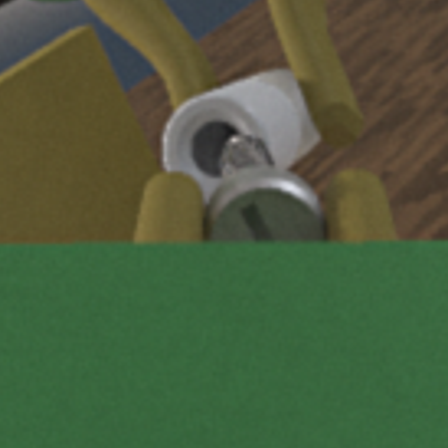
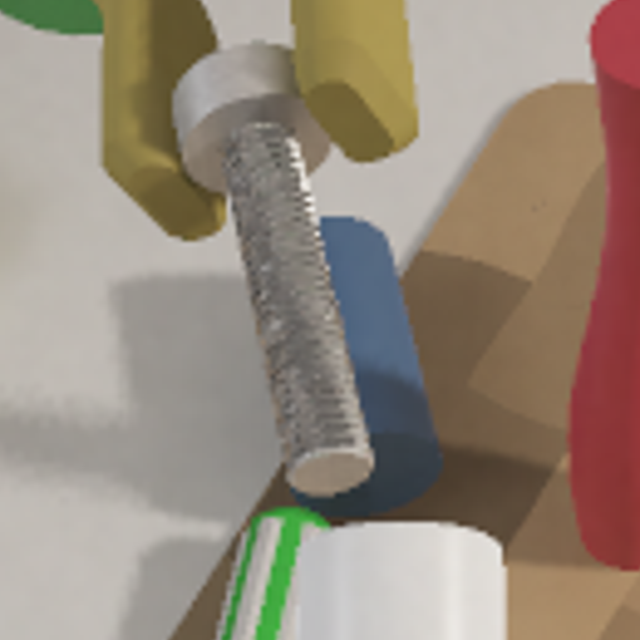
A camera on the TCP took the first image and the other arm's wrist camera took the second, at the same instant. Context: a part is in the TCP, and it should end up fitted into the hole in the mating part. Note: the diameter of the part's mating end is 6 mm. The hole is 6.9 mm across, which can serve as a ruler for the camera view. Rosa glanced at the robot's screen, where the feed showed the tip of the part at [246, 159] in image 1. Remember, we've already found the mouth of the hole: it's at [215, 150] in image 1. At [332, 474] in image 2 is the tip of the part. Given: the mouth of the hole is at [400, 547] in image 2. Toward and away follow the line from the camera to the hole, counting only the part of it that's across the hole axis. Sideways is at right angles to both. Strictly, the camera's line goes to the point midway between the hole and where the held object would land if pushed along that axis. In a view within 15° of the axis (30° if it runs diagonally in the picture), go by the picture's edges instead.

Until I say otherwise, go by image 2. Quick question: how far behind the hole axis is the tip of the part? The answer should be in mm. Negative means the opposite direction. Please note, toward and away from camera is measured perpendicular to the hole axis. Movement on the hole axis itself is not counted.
2.4
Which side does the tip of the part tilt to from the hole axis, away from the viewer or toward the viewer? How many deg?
toward, 12 deg
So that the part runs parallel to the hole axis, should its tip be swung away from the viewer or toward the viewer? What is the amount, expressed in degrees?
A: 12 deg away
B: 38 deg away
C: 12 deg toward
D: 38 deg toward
A
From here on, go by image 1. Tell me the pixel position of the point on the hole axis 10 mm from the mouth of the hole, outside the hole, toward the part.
[193, 162]
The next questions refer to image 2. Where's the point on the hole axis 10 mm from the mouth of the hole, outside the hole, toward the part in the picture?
[399, 402]
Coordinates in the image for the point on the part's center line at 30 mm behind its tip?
[254, 128]
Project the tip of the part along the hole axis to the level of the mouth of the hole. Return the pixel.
[331, 557]
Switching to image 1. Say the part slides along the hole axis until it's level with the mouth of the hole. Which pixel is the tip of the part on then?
[256, 152]
